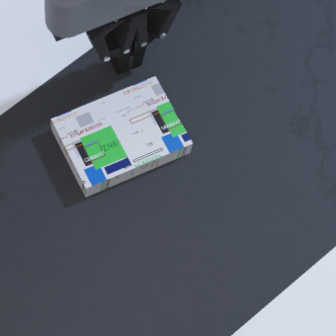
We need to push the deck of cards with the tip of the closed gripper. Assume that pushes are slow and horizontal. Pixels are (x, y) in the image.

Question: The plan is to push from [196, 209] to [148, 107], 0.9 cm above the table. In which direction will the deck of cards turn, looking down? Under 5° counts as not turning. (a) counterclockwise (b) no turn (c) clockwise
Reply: a
